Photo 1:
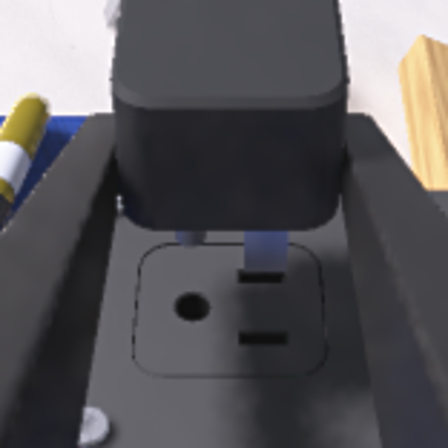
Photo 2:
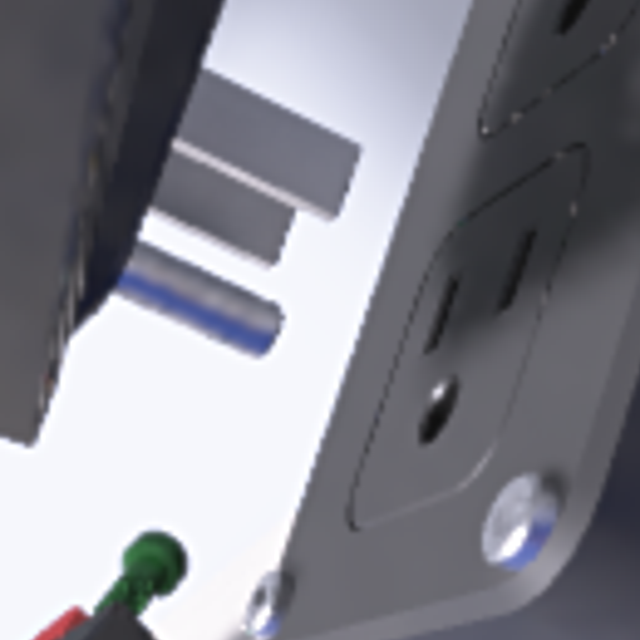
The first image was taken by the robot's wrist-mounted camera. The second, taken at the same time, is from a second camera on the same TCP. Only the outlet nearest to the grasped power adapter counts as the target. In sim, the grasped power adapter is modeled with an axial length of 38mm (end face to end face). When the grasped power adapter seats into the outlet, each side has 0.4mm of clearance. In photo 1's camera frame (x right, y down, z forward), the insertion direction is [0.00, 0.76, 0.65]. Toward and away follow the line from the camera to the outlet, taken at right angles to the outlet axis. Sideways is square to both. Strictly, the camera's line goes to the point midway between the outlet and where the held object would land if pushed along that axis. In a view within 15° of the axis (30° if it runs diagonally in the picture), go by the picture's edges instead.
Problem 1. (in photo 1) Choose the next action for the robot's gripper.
It's lined up and straight, so slide it straight in.

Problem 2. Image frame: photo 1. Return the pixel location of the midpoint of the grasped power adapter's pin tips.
(229, 238)

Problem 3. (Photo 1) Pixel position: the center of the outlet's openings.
(230, 306)

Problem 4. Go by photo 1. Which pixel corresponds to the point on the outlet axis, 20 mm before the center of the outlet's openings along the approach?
(229, 216)

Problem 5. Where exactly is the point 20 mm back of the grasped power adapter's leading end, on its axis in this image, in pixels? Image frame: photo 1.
(229, 136)

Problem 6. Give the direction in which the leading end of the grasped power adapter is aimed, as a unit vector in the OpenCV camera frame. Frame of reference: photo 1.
[0.00, 0.76, 0.65]

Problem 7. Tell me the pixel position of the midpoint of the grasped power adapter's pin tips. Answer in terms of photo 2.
(296, 269)

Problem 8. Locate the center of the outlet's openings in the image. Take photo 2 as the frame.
(460, 345)

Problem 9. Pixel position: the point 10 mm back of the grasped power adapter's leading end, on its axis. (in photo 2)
(185, 216)

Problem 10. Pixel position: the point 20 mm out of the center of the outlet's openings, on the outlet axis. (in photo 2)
(245, 242)

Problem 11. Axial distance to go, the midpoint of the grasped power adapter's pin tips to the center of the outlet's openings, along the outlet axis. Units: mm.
15.2 mm

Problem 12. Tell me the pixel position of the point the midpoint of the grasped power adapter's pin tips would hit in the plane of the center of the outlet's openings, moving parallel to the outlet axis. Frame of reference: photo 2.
(458, 346)

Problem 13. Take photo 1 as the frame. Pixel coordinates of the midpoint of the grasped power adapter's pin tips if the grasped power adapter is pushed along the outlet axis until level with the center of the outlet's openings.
(229, 304)
